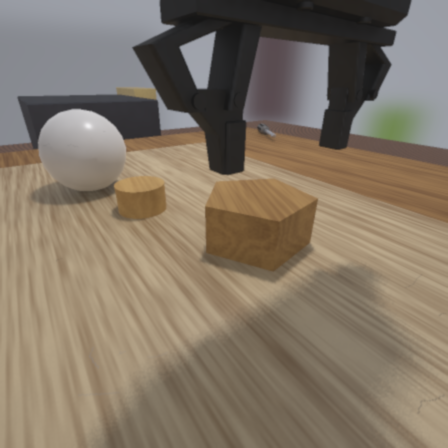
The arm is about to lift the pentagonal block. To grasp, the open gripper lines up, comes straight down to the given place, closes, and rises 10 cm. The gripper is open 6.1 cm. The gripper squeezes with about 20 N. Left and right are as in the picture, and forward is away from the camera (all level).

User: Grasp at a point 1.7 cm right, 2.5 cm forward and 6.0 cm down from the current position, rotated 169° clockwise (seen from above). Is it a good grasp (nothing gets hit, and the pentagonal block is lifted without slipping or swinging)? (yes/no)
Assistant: yes
